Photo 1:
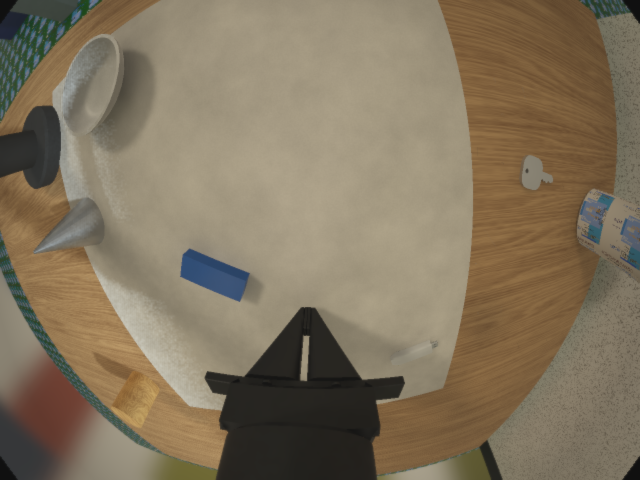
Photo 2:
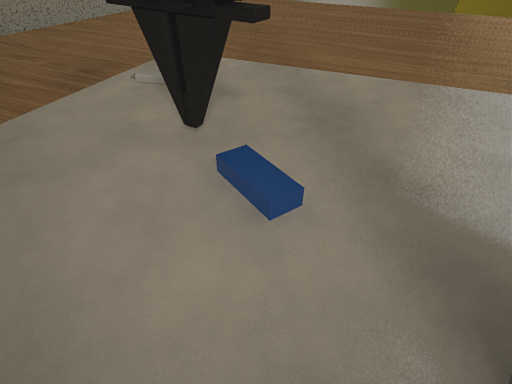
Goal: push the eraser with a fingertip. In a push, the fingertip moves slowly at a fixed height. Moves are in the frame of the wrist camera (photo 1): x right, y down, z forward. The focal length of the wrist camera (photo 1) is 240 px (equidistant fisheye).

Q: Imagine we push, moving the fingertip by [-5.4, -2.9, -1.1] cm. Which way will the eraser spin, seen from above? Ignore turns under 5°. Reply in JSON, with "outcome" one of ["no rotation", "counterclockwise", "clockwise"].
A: {"outcome": "counterclockwise"}
